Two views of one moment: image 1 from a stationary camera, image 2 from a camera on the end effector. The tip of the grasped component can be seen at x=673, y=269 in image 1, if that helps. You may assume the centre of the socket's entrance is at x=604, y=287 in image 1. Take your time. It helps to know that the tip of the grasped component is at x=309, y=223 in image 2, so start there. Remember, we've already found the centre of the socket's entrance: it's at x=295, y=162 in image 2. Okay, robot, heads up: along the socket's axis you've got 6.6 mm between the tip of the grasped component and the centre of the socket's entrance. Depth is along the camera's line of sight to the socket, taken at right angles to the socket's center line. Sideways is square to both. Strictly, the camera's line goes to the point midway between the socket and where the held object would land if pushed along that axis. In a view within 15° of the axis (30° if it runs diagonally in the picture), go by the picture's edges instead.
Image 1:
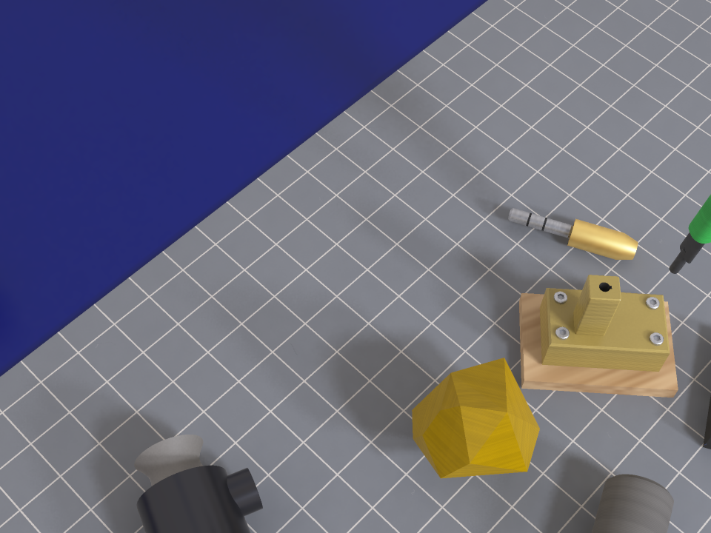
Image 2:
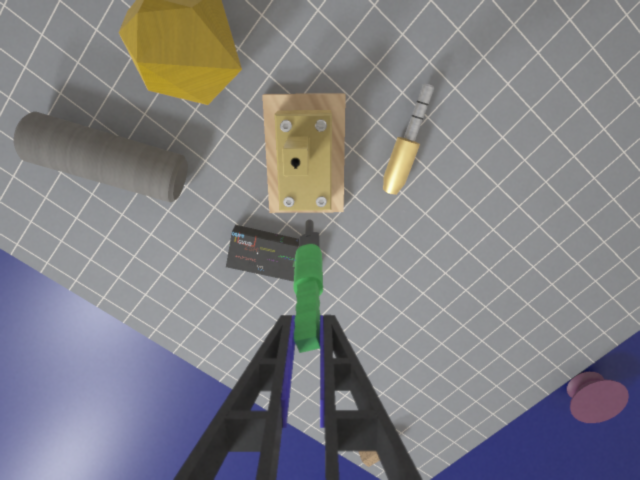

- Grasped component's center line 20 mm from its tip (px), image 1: x=694, y=241
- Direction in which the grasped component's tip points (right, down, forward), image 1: [-0.12, 0.53, 0.84]
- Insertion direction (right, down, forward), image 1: [-0.02, 0.53, 0.85]
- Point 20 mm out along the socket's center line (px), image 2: x=293, y=173
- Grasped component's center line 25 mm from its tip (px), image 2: x=309, y=252
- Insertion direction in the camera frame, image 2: [-0.01, -0.40, 0.92]
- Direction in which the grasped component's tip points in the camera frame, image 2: [-0.01, -0.50, 0.87]
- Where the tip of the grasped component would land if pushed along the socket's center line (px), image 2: x=309, y=218
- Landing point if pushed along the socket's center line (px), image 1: x=669, y=278
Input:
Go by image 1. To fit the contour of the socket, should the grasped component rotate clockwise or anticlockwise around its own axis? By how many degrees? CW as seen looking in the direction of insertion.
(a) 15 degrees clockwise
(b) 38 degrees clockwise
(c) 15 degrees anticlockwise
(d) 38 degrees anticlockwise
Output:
a
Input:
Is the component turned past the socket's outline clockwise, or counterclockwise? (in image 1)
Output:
counterclockwise
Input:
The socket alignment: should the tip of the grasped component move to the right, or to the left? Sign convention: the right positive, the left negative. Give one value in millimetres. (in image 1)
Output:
-21.0
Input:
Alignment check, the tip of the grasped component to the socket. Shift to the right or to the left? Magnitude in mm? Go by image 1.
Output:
21.0 mm left
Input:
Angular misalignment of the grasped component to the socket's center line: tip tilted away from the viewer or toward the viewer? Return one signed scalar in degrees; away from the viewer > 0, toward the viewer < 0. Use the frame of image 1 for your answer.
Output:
-3
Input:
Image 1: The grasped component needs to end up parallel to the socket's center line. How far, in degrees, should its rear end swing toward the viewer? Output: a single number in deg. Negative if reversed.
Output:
3
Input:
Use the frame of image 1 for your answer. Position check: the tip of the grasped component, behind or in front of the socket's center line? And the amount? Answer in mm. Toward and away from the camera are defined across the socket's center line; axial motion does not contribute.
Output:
16.5 mm behind
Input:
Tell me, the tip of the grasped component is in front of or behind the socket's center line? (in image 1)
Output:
Behind
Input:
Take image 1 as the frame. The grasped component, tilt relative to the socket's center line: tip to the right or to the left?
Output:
Left
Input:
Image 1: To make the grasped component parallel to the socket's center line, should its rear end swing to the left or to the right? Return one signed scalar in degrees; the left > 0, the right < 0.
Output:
5
